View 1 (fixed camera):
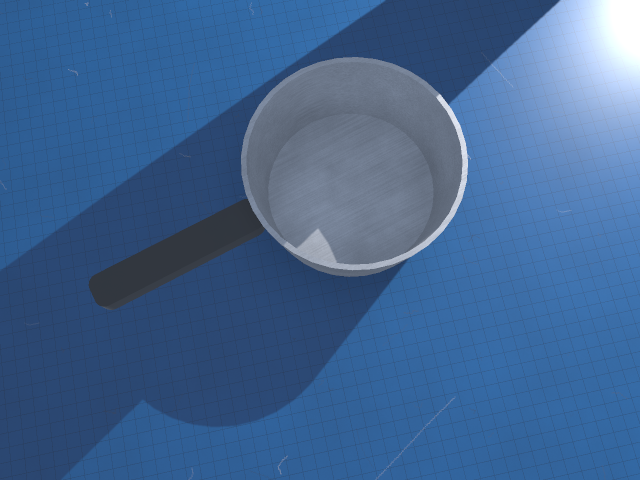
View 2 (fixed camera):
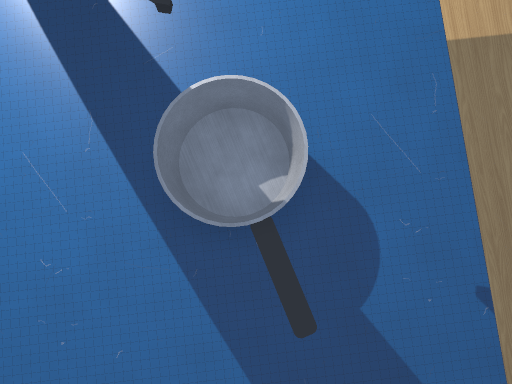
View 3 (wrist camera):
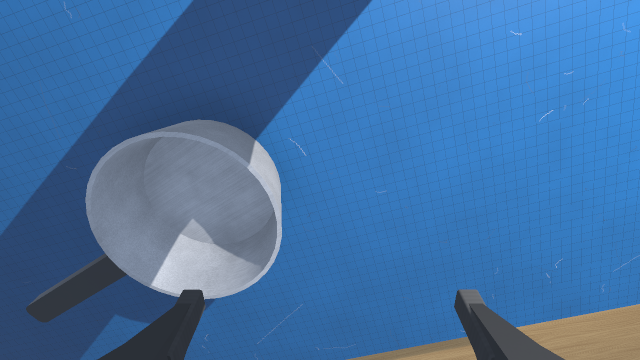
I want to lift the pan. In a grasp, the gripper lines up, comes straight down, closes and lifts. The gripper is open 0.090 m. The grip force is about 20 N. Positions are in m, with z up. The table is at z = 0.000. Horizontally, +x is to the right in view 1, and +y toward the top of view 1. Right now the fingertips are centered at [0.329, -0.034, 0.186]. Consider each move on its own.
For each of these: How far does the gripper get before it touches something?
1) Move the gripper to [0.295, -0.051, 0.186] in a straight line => All the way
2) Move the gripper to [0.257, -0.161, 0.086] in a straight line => All the way
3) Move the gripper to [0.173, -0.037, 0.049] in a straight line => All the way
